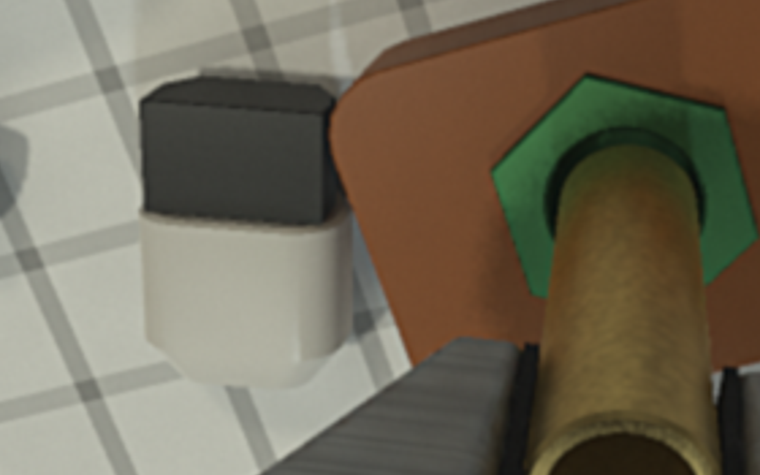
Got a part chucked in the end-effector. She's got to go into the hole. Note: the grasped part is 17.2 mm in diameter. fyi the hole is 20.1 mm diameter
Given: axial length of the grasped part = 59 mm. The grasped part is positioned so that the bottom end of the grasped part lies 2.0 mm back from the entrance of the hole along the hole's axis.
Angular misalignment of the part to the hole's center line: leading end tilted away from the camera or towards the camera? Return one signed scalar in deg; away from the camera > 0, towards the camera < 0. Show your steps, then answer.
If it were straight, the part would be seen about 20° from end-on
It's seen about 25° from end-on
Its rear end leans 25 - 20 = 5° away from the camera, so its leading end points towards the camera
Answer: -5
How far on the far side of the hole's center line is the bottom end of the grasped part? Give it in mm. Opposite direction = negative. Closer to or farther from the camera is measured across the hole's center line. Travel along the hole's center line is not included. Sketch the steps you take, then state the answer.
Leading end at (628, 208), hole at (624, 205)
Gap along the axis ≈ 2.0 mm
Pushed straight in, it lands at (628, 202)
Its miss has a component of 3.2 px towards the camera
Scale that way ≈ 7.34 px/mm
Offset = 3.2 / 7.34 = 0.4 mm
Answer: -0.4
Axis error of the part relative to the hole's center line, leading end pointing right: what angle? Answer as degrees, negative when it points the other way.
-2
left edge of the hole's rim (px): (547, 198)
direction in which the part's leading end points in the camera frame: [0.02, -0.39, 0.92]
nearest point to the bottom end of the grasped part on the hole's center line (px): (624, 211)
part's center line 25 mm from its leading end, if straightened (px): (621, 288)
